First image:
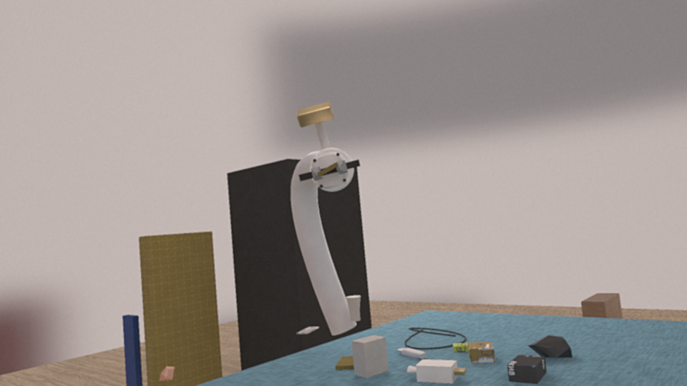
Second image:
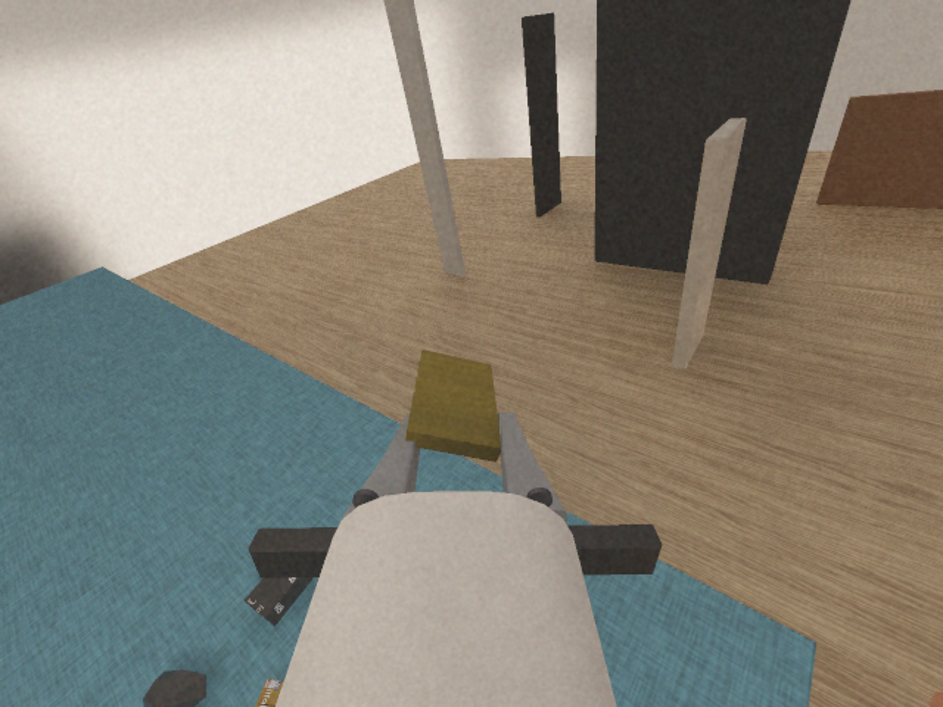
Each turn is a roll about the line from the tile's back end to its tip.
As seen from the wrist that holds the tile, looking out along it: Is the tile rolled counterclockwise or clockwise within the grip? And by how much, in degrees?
Clockwise, 15°
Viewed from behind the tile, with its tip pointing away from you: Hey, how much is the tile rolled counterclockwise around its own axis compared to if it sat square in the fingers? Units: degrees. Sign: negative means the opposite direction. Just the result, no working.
-15
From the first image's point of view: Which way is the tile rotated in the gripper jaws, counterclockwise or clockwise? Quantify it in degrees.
Counterclockwise, 15°
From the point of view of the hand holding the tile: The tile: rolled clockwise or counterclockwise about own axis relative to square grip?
Clockwise
